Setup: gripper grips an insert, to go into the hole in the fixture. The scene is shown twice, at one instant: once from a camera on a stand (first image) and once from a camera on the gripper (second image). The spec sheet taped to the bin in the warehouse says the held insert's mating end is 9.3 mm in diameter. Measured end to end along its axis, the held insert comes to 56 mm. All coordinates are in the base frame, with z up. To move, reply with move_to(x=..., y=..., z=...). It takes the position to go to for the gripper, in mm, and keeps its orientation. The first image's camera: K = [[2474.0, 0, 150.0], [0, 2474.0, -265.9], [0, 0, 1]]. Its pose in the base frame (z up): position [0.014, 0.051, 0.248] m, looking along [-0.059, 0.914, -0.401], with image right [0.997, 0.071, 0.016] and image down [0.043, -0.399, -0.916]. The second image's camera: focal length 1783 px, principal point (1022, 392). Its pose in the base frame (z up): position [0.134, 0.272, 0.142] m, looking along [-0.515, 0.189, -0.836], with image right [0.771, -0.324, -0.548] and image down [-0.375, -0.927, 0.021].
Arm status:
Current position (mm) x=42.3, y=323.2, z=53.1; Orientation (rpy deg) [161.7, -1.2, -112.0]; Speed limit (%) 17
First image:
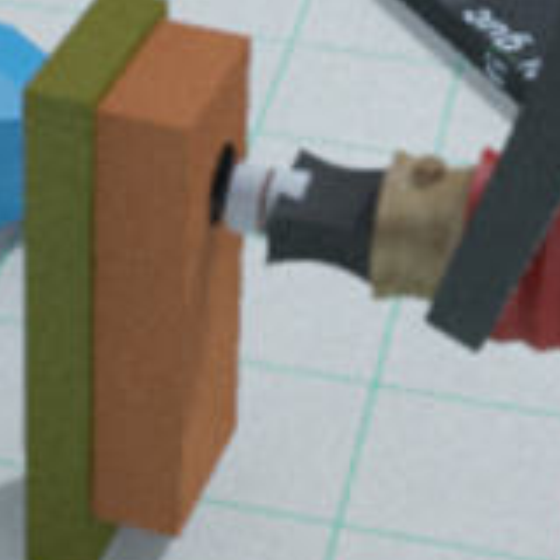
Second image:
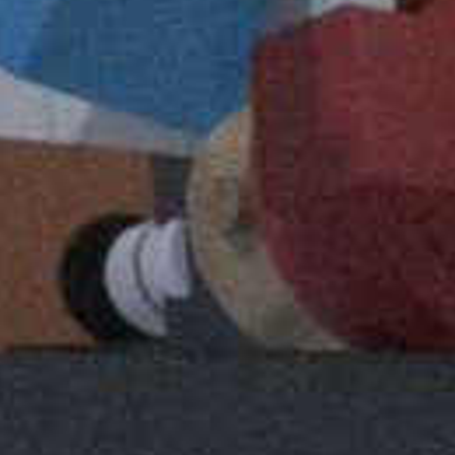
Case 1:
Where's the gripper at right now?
x=42.3, y=323.2, z=53.1

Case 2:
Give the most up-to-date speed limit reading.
17%
